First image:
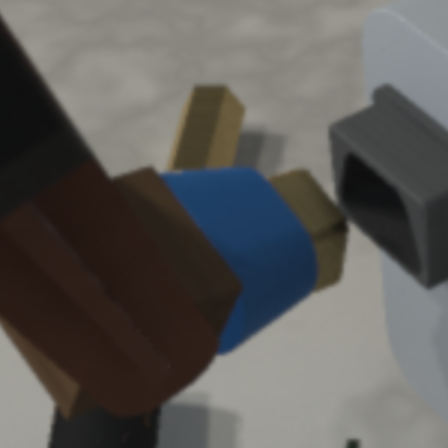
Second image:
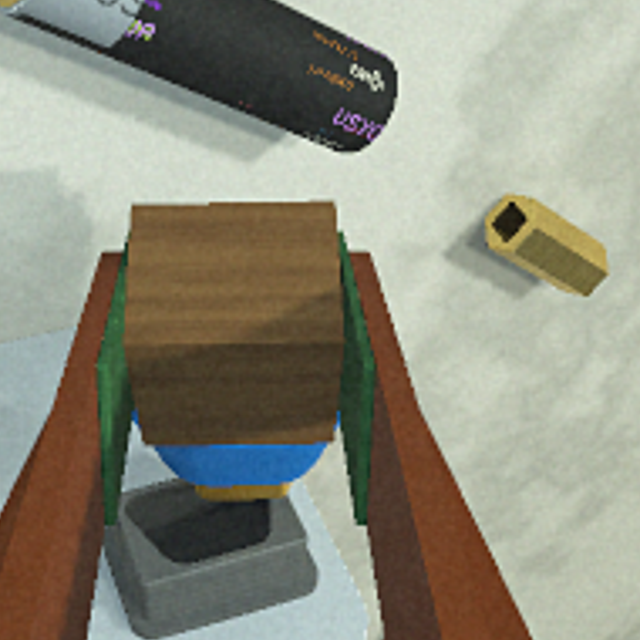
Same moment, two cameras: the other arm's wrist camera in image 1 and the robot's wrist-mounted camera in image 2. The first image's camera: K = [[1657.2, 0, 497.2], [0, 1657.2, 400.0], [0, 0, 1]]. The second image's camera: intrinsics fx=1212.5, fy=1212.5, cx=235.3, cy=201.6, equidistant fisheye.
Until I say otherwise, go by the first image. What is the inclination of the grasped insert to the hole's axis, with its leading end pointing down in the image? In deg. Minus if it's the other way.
5

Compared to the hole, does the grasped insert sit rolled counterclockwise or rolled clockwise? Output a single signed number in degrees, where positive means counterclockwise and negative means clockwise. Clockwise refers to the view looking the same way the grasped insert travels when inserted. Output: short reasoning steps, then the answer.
Across its leading end, its midline runs from (283, 175) to (350, 260)
Matched to the hole, that would run from (279, 190) to (354, 245)
So it's rolled about 20° clockwise
=> -20

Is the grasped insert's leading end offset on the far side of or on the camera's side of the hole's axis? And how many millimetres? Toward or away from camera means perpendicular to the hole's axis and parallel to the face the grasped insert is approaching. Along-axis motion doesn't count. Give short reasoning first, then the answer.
The first image: leading end at (316, 217), hole at (377, 208)
The second image: leading end at (242, 464), hole at (207, 516)
Let g be the gap along the axis, d the offset away from the first image's camera, and s the offset downward in the first image
s ≈ -2.9 mm
In the first image it looks 9.0 mm out along the axis: 0.91 g + 0.41 d = 9.0
In the second image it looks 5.2 mm across the axis (right is positive): 0.47 d - 0.88 s = 5.2
Solving: g = 7.4 mm, d = 5.6 mm
=> far side, 5.6 mm

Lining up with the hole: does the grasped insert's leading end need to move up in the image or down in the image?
down

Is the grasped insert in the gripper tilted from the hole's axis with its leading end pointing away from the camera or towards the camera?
away

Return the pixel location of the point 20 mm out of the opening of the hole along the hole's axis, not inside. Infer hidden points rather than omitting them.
(266, 263)

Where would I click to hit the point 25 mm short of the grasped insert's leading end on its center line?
(183, 264)

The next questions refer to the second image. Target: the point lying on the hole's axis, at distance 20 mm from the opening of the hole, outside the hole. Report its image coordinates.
(204, 425)

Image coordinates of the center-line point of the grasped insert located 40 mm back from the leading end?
(235, 317)

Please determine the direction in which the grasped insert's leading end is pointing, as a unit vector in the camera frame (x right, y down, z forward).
[0.02, 0.61, 0.79]

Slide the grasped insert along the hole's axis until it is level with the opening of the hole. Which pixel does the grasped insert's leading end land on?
(241, 496)

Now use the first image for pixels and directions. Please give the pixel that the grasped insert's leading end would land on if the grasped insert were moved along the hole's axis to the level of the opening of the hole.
(356, 197)

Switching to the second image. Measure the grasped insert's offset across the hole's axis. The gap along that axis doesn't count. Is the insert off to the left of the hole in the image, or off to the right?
It's off to the right.

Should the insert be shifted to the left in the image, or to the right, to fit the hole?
It should be shifted to the left.
